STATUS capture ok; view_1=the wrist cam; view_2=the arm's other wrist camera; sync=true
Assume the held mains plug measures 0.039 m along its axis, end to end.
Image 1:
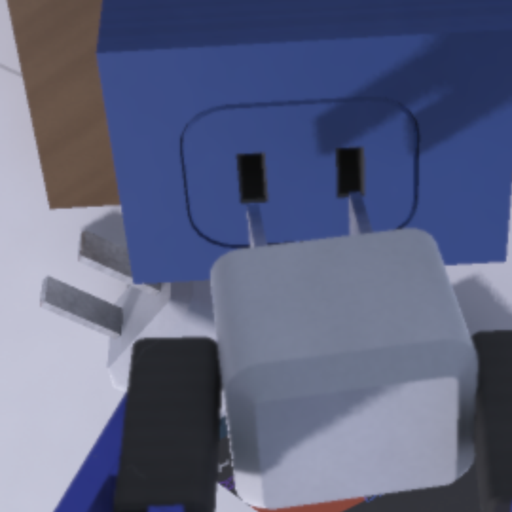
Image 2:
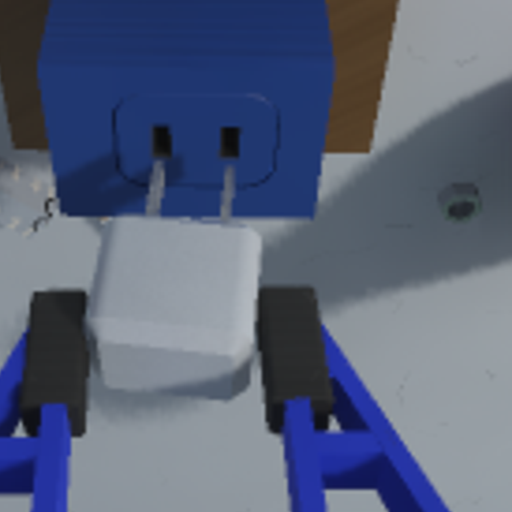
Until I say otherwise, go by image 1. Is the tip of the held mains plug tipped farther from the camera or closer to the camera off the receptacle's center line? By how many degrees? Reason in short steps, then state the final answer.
Tip at (304, 216)
30 mm back along its center line: (343, 381)
If it were straight, that would be at (318, 402)
The difference has a component of 17.1 px closer to the camera
At about 6.14 px/mm, that's 17.1 / 6.14 = 2.8 mm
Its rear end leans asin(2.8 / 30) = 5° that way, so its tip points farther from the camera
So: Farther, 5 deg
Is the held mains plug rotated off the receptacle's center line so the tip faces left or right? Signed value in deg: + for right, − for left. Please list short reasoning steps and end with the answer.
Tip at (304, 216)
30 mm back along its center line: (343, 381)
If it were straight, that would be at (318, 402)
The difference has a component of 27.1 px right
At about 9.29 px/mm, that's 27.1 / 9.29 = 2.9 mm
Its rear end leans asin(2.9 / 30) = 6° that way, so its tip points left
So: -6
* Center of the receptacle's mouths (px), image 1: (301, 175)
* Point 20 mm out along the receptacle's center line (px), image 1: (309, 285)
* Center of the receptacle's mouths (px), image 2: (195, 142)
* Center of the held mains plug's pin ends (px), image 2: (194, 173)
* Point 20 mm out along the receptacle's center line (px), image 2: (193, 224)
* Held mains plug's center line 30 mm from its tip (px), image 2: (173, 319)
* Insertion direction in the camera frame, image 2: [0.05, -0.71, 0.70]
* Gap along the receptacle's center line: 8.0 mm
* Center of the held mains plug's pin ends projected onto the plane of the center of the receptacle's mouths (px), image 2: (195, 142)
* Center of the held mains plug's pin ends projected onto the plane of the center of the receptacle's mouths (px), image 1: (301, 175)
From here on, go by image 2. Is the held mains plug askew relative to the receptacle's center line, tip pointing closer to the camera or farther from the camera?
Closer
